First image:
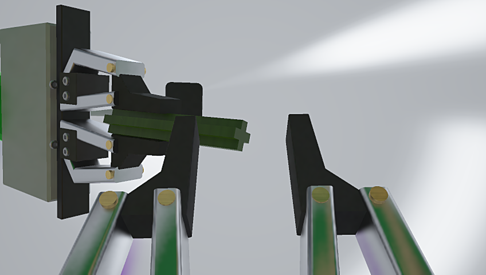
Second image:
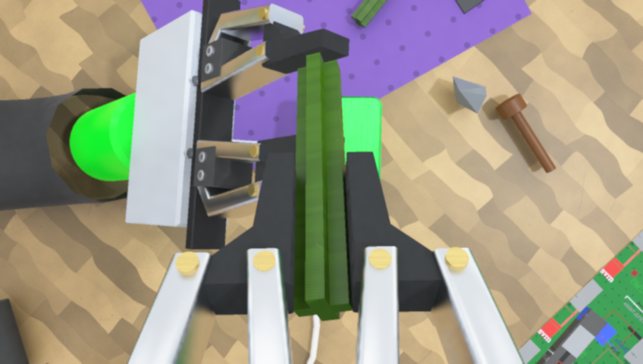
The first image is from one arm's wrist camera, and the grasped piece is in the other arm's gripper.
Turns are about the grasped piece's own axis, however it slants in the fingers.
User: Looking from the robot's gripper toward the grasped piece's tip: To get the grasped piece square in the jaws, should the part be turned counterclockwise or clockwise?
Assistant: Clockwise
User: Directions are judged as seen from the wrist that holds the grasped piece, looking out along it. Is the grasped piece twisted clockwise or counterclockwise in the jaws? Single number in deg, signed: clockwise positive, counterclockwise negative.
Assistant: -15.6
